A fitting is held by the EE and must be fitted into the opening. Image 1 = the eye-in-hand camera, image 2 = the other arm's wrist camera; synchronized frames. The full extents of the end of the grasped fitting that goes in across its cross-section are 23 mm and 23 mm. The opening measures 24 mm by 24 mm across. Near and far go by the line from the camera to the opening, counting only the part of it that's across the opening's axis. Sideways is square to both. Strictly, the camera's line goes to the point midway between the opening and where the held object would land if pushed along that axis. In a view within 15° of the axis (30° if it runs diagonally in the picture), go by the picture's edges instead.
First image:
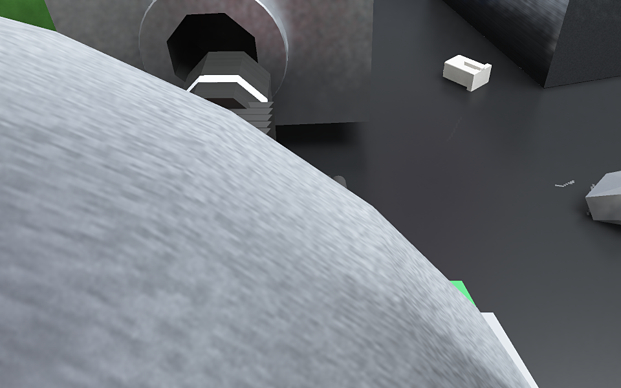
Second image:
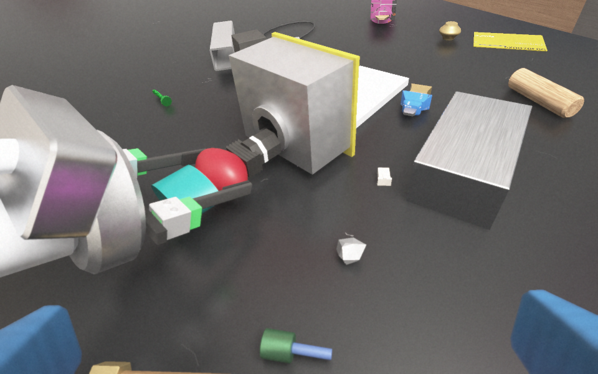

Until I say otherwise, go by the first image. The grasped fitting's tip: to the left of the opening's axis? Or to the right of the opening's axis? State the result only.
right

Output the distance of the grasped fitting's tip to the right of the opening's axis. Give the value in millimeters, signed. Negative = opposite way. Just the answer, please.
7.0

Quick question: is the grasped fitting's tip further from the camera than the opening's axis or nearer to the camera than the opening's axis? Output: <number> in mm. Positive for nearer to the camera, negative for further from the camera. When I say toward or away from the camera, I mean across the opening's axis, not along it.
-7.4

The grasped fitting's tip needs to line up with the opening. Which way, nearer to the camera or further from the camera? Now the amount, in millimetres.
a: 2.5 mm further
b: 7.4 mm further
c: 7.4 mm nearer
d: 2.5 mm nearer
c

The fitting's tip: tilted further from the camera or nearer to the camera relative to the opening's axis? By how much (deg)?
1° further
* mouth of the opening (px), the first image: (213, 56)
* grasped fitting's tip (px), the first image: (231, 87)
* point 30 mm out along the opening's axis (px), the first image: (194, 115)
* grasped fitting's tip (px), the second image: (271, 141)
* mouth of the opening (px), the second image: (267, 130)
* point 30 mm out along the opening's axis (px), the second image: (238, 147)
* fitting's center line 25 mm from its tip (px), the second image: (248, 155)
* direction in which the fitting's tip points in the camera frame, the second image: [0.71, -0.51, 0.49]
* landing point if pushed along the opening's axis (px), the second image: (272, 141)
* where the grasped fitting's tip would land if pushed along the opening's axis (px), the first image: (231, 86)

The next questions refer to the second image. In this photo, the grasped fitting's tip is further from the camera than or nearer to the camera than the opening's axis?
further

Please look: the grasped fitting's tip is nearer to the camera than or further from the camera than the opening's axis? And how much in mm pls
3.4 mm further

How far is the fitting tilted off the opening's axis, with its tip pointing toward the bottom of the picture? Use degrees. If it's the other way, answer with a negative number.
0

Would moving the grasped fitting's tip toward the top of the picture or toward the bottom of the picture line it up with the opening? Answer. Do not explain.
up
